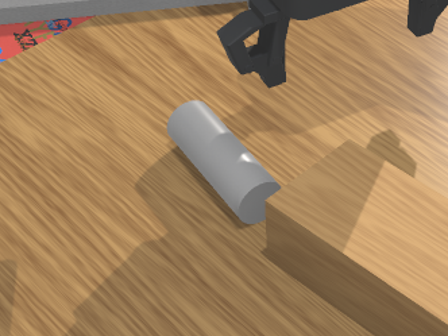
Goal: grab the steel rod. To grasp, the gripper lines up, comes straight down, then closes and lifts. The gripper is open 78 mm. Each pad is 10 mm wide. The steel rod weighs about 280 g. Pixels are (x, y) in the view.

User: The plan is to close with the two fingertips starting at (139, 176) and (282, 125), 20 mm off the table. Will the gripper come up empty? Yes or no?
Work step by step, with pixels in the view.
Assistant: Way in: clear.
The fingers overlap it by 5 mm from their tips.
They meet a corner or a slope.
That's too steep for friction to hold.
Answer: Yes
